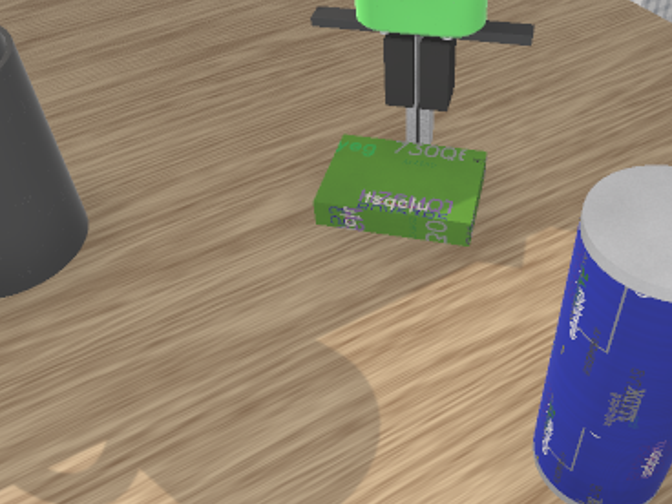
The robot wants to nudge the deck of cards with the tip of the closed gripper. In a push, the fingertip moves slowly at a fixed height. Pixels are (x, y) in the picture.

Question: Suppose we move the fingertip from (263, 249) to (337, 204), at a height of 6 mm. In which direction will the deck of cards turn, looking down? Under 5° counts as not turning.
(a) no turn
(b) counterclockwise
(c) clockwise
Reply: c
